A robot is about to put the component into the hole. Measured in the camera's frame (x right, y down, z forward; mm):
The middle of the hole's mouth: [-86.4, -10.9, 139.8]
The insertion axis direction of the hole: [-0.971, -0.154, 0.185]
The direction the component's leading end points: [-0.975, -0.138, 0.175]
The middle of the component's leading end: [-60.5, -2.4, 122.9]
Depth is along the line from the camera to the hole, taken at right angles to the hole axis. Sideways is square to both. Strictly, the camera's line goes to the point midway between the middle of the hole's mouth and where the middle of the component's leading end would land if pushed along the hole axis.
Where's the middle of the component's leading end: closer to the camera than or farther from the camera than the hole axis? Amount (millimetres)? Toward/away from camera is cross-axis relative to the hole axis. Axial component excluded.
11 mm closer

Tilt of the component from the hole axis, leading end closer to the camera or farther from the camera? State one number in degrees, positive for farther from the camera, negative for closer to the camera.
-1

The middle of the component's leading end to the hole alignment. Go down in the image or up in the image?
Up

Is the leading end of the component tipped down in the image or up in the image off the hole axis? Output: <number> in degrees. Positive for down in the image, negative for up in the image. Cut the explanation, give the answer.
1
